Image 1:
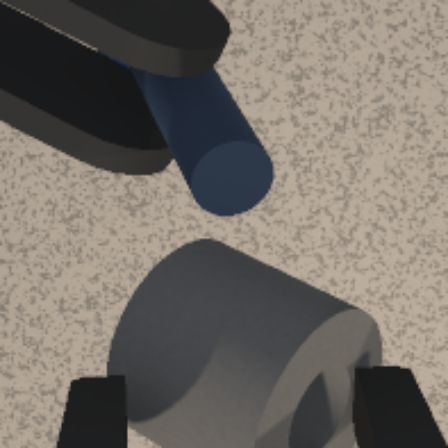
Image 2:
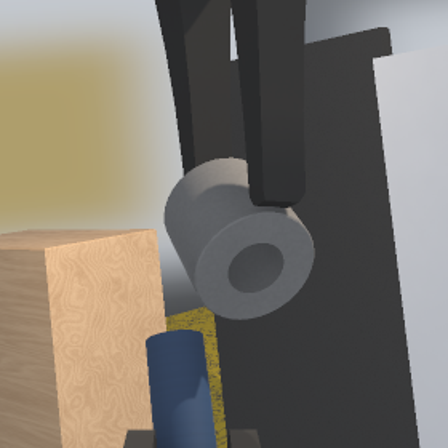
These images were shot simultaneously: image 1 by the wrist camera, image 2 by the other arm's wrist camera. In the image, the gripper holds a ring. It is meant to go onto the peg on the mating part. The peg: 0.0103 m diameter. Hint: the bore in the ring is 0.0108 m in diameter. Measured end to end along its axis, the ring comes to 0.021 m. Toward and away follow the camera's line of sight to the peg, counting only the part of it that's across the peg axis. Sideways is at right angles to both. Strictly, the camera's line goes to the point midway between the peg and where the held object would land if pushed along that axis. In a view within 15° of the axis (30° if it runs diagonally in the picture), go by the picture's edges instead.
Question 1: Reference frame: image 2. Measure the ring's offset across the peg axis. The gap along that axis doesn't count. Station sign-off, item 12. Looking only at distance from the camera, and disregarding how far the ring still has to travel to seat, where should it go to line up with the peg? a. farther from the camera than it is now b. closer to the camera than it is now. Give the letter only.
a
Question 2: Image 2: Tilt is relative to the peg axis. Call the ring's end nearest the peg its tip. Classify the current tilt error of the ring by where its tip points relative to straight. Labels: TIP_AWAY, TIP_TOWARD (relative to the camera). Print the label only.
TIP_TOWARD
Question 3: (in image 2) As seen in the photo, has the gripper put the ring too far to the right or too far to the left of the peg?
It has put it too far to the right.
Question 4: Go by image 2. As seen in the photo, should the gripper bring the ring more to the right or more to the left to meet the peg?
It should bring it more to the left.
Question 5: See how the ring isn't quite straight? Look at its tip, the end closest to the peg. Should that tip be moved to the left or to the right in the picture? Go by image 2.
Left
